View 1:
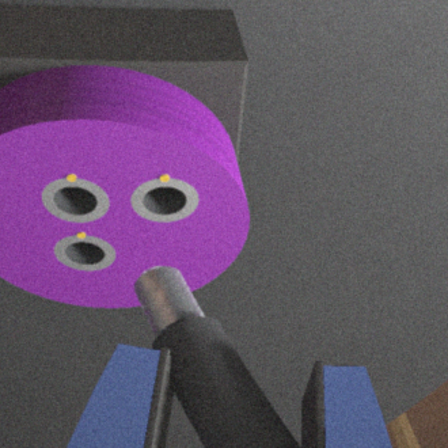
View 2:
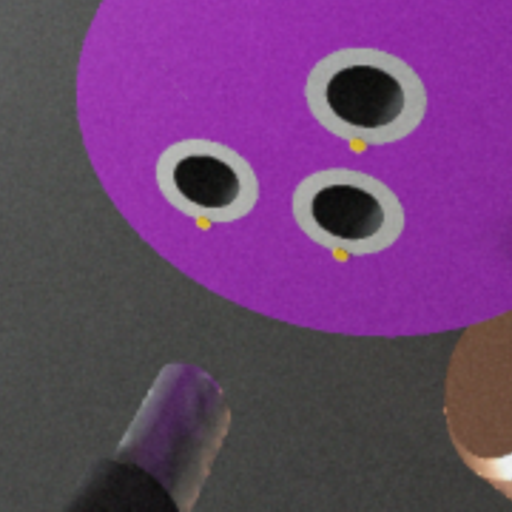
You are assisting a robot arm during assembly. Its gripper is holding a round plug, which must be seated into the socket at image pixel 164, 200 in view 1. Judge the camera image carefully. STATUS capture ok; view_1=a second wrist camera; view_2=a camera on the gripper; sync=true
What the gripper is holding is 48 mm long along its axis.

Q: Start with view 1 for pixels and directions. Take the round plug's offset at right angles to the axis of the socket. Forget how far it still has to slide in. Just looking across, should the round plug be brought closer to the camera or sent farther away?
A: farther away

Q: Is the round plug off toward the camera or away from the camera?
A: toward the camera

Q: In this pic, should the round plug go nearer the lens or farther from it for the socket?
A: Farther

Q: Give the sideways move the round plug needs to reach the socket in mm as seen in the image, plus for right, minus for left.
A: +4 mm

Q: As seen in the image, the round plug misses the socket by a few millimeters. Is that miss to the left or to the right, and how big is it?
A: To the left, 4 mm

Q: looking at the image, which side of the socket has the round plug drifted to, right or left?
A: left

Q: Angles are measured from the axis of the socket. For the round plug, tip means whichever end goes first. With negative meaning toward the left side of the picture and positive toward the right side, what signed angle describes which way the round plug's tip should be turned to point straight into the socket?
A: +17°

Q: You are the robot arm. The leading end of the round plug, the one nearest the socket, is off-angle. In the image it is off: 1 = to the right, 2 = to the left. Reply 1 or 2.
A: 2
